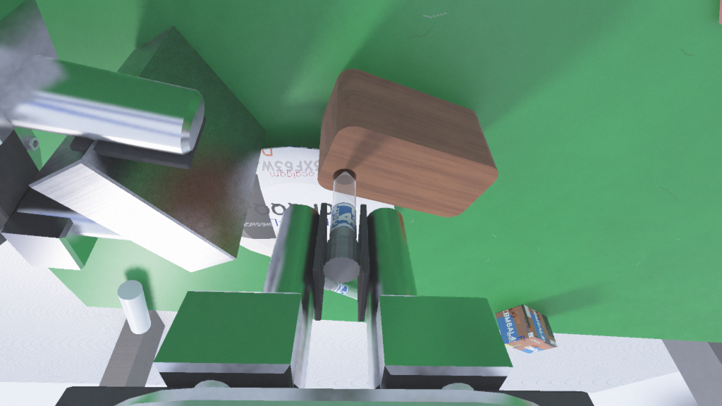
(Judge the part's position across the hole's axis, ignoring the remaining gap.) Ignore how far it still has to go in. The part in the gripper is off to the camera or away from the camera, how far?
To the camera, 2.2 mm.
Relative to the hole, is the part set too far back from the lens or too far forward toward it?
Too far forward toward the lens, 2.2 mm.
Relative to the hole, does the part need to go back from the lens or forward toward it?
Back from the lens, 2.2 mm.
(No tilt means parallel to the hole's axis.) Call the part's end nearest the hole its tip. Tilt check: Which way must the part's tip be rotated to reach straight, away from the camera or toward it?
The tip must be rotated 15° toward the camera.
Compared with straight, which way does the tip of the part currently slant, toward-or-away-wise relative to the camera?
Away from the camera
